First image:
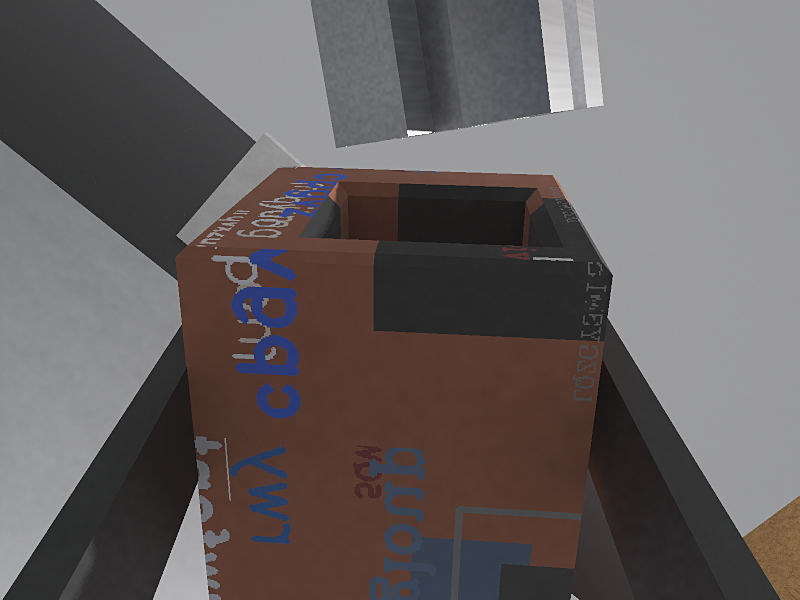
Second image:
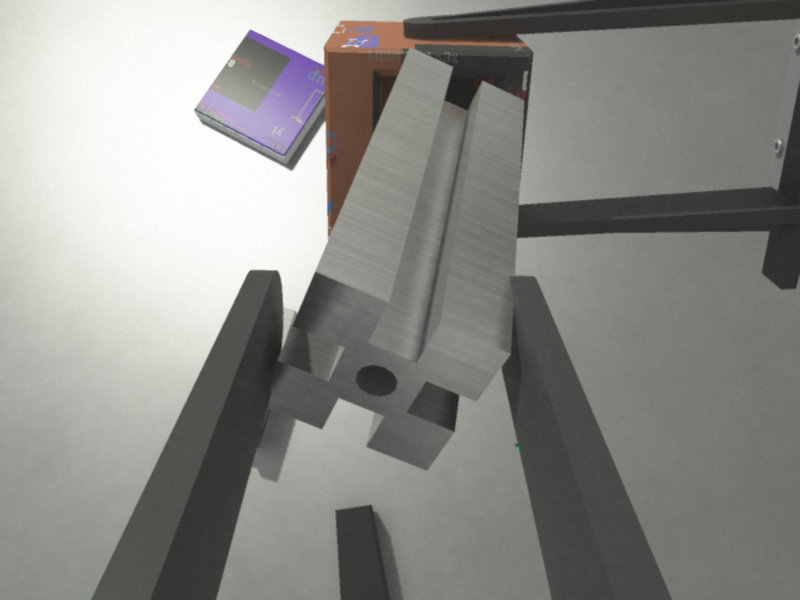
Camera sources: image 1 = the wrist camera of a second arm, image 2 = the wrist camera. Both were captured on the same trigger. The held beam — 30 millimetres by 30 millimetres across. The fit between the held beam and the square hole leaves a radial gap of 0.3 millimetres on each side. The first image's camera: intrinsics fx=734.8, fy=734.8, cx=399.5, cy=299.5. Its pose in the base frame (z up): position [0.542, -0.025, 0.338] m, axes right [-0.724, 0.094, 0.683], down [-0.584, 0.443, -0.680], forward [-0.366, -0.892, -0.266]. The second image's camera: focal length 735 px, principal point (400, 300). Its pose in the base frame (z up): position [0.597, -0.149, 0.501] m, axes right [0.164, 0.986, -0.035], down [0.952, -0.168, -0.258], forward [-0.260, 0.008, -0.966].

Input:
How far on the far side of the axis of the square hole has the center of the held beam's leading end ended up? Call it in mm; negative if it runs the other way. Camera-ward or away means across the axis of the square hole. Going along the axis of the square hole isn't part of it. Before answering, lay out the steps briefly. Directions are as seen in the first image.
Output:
The first image: tip at (477, 125), square hole at (433, 209)
The second image: tip at (441, 127), square hole at (436, 137)
Let g be the gap along the axis, d the offset away from the first image's camera, and s the offset to the right in the first image
s ≈ 5.8 mm
In the first image it looks 12.2 mm out along the axis: 0.97 g + 0.25 d - 0.01 s = 12.2
In the second image it looks 1.7 mm across the axis (right is positive): -0.98 d + 0.21 s = 1.7
Solving: g = 12.8 mm, d = -0.5 mm
Answer: -0.5
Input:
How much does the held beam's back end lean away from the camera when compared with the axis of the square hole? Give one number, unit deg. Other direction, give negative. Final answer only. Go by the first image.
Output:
+9
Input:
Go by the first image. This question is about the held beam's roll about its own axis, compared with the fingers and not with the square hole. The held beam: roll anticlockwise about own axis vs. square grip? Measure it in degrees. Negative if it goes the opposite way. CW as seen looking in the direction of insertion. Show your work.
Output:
Across its tip, its midline runs from (386, 140) to (580, 108)
Square in the fingers, that would run from (375, 142) to (582, 108)
So it's rolled about 21° clockwise
Answer: -21
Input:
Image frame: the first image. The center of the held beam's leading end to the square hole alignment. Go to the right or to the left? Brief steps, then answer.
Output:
Tip at (477, 125), square hole at (433, 209)
Gap along the axis ≈ 12.7 mm
Pushed straight in, it lands at (472, 211)
Its miss has a component of 38.7 px to the right
Scale that way ≈ 6.62 px/mm
Offset = 38.7 / 6.62 = 5.8 mm
Answer: left
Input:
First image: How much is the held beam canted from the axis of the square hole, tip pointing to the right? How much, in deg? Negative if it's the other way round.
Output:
+11
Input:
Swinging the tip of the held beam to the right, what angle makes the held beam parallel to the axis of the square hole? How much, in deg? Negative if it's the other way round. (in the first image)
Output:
-11
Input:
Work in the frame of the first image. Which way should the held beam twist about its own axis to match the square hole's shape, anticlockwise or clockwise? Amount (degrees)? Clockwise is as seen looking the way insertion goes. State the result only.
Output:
22° anticlockwise
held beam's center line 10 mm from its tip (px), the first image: (467, 54)
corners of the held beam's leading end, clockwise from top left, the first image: (335, 148), (551, 112), (603, 105), (426, 134)
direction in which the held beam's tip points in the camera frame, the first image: [0.16, 0.97, 0.21]
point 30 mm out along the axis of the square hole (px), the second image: (442, 170)
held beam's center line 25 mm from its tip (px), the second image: (429, 174)
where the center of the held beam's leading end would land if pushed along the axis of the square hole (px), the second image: (439, 115)
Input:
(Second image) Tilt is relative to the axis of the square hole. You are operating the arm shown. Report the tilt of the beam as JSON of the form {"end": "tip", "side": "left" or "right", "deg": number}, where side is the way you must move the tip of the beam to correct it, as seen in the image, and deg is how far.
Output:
{"end": "tip", "side": "left", "deg": 9}
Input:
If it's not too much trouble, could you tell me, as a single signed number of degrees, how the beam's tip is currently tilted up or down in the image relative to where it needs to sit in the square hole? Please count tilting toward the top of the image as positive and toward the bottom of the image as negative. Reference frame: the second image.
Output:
+10°
